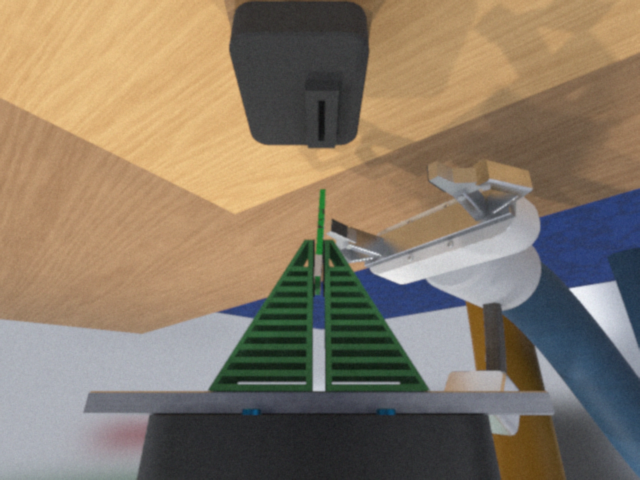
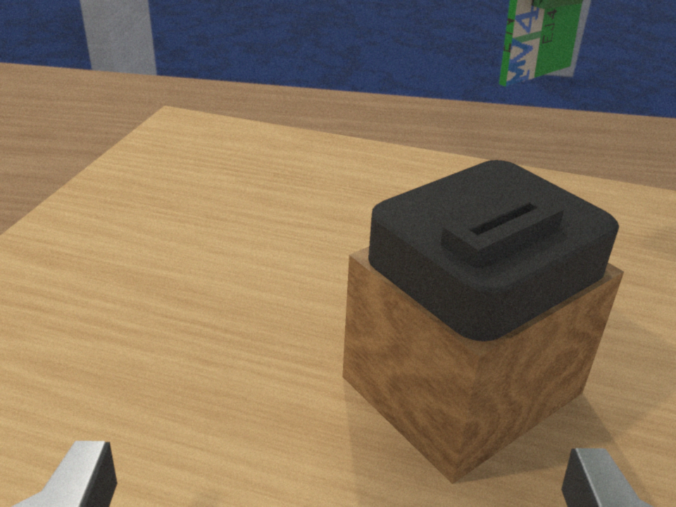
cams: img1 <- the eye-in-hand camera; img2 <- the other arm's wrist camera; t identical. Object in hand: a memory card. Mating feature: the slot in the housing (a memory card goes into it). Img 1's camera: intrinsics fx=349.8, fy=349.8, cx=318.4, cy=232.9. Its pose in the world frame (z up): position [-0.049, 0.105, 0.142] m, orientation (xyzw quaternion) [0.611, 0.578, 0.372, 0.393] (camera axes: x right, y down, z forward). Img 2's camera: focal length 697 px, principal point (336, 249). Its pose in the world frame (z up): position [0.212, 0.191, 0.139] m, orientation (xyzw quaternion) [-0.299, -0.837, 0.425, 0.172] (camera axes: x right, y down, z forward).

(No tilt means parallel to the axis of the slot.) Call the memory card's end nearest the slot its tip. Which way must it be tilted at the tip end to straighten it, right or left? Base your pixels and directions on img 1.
left

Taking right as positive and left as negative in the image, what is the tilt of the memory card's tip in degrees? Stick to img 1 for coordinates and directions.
3°

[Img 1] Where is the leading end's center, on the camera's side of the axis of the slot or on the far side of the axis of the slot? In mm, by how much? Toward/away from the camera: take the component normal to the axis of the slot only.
camera's side, 0.3 mm

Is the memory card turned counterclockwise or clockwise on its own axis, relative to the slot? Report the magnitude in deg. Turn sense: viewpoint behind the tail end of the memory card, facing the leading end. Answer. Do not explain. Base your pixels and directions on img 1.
0°
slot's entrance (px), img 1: (321, 122)
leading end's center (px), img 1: (322, 205)
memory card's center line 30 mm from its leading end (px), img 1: (317, 280)
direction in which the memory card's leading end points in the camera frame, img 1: [0.06, -0.91, 0.41]
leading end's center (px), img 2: (535, 75)
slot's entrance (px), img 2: (504, 218)
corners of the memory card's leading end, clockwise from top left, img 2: (498, 84), (563, 64), (570, 66), (505, 87)
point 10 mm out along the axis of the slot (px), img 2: (511, 186)
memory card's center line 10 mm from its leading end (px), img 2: (542, 33)
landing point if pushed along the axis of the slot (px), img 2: (506, 217)
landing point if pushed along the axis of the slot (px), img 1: (322, 122)
